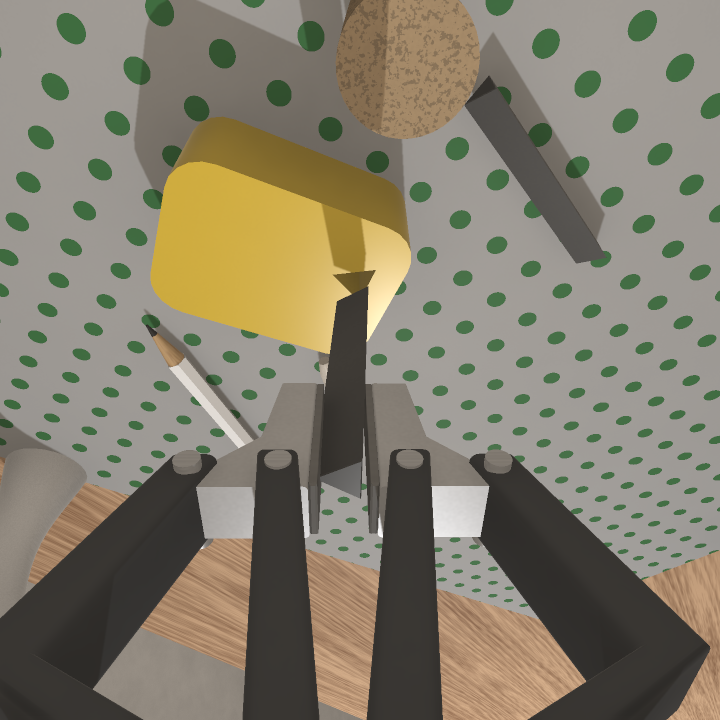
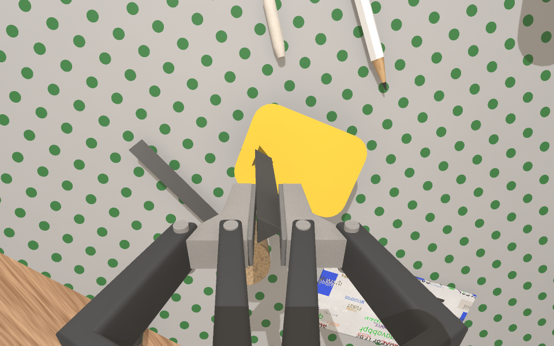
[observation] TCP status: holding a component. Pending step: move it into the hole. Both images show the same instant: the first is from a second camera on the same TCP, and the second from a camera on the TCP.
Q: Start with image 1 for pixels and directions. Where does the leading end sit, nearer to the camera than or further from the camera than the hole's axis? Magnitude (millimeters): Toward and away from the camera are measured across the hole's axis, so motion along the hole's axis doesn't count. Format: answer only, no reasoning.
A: 1 mm further
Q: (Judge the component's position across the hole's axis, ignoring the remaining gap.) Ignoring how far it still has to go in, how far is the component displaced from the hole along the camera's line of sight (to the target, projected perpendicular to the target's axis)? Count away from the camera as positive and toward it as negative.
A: +1 mm
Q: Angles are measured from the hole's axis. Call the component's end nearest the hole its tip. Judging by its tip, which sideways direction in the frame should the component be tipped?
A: Left
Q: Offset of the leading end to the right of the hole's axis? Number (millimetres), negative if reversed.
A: +1
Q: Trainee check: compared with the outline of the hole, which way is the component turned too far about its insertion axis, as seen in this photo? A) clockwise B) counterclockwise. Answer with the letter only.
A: B
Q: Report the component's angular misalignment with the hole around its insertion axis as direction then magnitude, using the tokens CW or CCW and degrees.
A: CCW 21
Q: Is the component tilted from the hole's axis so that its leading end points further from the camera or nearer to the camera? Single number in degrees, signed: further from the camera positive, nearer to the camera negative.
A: +11
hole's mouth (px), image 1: (356, 282)
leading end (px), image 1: (357, 301)
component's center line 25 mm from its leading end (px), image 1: (354, 347)
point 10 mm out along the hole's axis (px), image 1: (355, 303)
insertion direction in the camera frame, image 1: [0.00, -0.71, 0.70]
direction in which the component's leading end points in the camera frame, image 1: [0.03, -0.57, 0.82]
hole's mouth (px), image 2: (261, 158)
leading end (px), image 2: (260, 157)
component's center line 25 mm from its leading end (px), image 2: (262, 175)
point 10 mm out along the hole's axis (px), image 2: (261, 161)
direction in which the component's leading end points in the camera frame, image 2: [-0.08, -0.39, 0.92]
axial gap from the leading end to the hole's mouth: 8 mm
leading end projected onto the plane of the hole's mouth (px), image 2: (260, 155)
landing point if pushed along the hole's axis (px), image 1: (357, 286)
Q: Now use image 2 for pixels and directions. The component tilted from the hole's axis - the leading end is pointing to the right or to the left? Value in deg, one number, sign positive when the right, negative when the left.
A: -2
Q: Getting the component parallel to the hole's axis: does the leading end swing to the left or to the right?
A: right
